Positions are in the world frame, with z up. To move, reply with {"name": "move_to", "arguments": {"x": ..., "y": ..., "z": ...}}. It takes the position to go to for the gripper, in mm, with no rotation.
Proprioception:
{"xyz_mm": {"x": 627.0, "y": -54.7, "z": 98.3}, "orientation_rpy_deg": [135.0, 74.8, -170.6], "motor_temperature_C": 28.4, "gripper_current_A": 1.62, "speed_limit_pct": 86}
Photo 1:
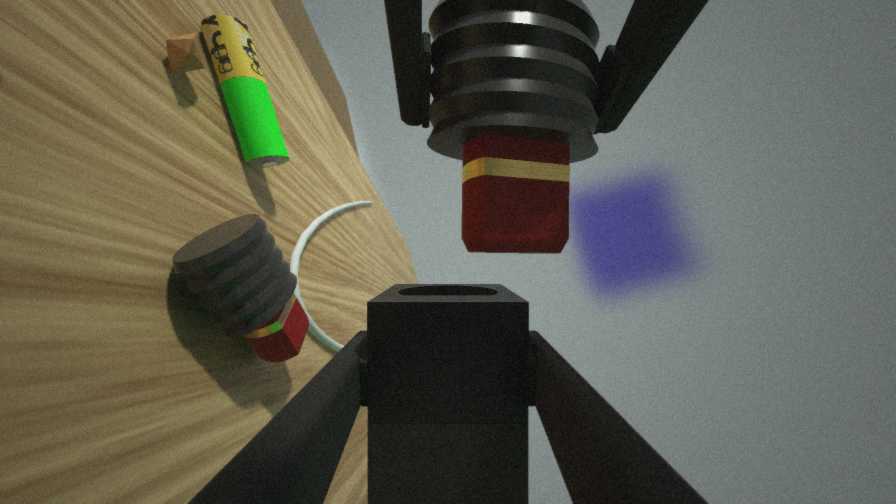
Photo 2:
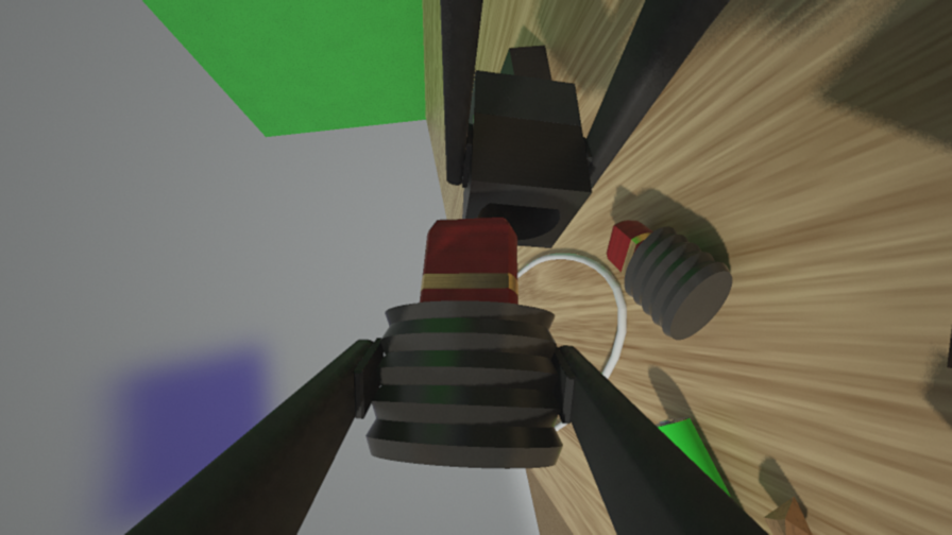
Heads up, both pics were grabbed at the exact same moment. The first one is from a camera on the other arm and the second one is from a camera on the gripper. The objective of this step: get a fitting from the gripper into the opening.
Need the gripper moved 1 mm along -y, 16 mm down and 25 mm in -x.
{"name": "move_to", "arguments": {"x": 602.0, "y": -55.7, "z": 82.3}}
